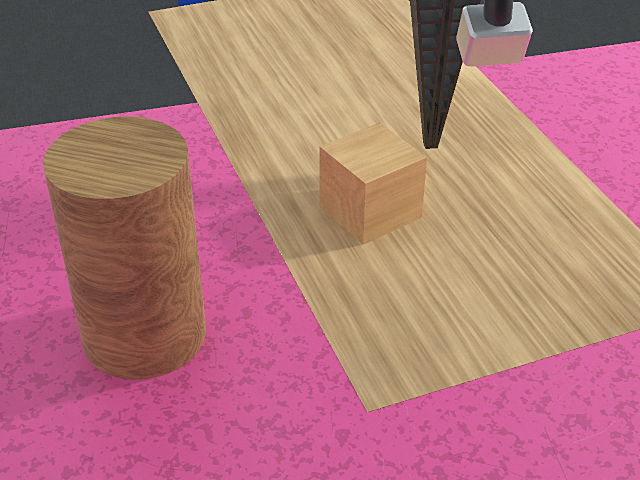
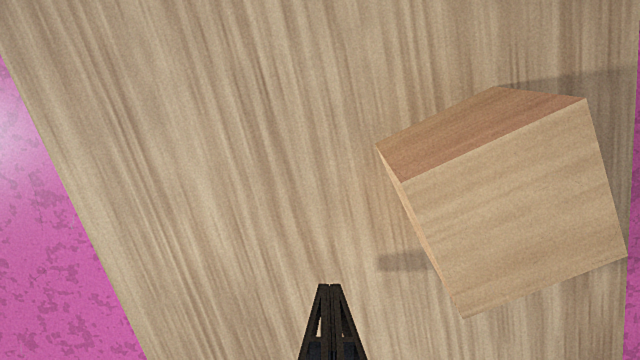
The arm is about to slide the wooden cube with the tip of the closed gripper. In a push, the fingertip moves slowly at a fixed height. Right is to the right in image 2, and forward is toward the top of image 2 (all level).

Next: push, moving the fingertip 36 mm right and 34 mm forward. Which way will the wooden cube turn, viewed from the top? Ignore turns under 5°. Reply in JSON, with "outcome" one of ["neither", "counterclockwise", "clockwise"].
{"outcome": "neither"}

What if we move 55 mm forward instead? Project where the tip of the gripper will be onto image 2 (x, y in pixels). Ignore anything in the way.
[330, 144]

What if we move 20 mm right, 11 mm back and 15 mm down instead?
[377, 292]
